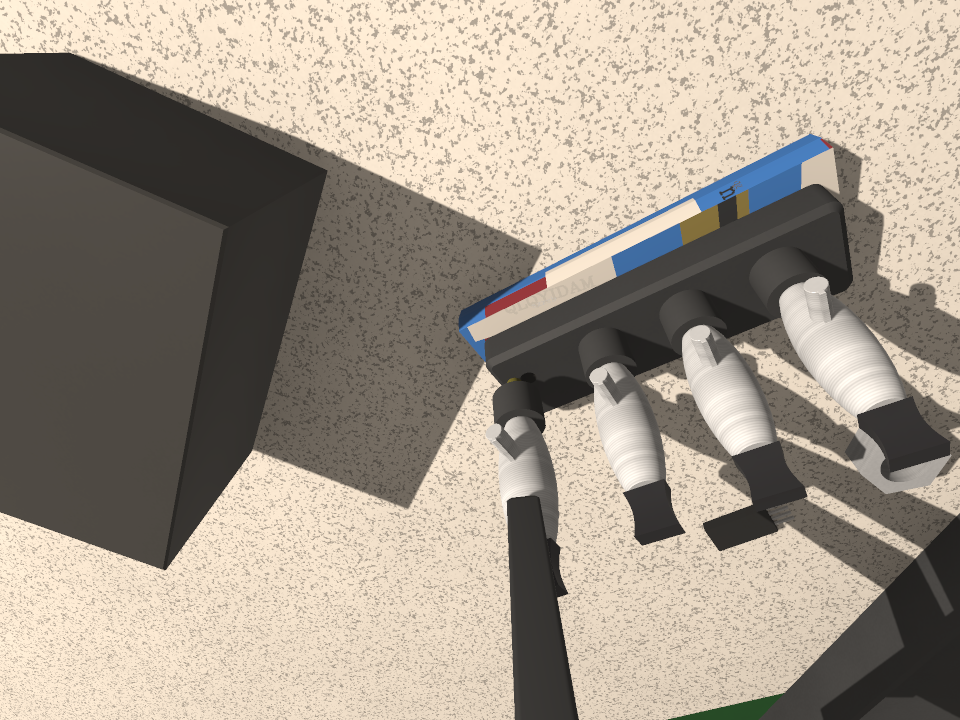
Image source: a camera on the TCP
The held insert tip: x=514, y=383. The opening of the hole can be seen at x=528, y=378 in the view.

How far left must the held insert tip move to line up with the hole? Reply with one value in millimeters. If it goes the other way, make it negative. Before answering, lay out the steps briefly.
Leading end at x=514, y=383, hole at x=528, y=378
Gap along the axis ≈ 1.7 mm
Pushed straight in, it lands at x=513, y=378
Its miss has a component of 14.5 px left
Scale that way ≈ 3.77 px/mm
Offset = 14.5 / 3.77 = 3.8 mm
Answer: -3.8
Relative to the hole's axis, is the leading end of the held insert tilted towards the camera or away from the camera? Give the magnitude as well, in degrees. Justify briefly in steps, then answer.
Leading end at x=514, y=383
30 mm back along its center line: x=526, y=475
If it were straight, that would be at x=526, y=481
The difference has a component of 4.8 px towards the camera
At about 2.5 px/mm, that's 4.8 / 2.5 = 1.9 mm
Its rear end leans asin(1.9 / 30) = 4° that way, so its leading end points away from the camera
Answer: 4° away
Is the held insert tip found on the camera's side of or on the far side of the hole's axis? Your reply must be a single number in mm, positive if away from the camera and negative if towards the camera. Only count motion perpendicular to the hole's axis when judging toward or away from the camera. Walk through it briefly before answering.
Leading end at x=514, y=383, hole at x=528, y=378
Gap along the axis ≈ 1.7 mm
Pushed straight in, it lands at x=513, y=378
Its miss has a component of 1.6 px towards the camera
Scale that way ≈ 2.58 px/mm
Offset = 1.6 / 2.58 = 0.6 mm
Answer: -0.6
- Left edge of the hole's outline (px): x=520, y=379
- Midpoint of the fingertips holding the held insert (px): x=525, y=517
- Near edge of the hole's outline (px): x=527, y=372
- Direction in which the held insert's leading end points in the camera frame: [-0.04, -0.65, 0.76]
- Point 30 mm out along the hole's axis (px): x=542, y=474
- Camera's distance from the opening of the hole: 14.4 cm
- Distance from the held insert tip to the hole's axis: 3.9 mm
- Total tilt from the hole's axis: 4°
